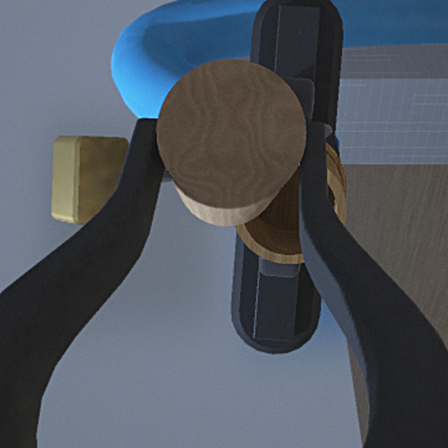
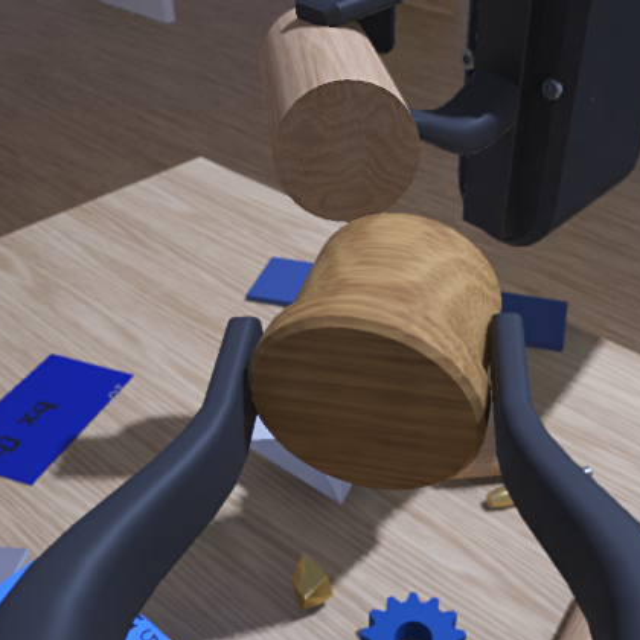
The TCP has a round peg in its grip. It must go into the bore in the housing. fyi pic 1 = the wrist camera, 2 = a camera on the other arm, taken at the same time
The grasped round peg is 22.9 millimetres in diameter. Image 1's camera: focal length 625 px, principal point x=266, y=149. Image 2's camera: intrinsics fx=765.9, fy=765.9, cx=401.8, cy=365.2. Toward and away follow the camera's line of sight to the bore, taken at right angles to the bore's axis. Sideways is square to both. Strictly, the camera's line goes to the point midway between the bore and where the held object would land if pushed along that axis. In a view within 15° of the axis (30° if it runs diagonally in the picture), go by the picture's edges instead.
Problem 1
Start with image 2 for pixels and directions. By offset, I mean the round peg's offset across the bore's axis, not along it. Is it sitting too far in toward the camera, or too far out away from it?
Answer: Too far in toward the camera

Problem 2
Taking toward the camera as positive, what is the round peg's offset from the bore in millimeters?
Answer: 9 mm

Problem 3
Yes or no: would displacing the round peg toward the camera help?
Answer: No

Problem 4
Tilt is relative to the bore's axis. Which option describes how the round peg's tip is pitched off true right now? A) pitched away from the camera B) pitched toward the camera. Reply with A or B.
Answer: B

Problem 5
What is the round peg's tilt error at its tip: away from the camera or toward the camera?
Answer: The tip is off by 16° toward the camera.

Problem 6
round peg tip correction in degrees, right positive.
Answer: -20

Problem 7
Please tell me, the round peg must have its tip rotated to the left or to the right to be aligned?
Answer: To the left.

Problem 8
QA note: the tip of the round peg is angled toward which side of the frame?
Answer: Right

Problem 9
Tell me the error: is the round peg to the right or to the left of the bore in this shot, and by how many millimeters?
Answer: To the left, 17 millimeters
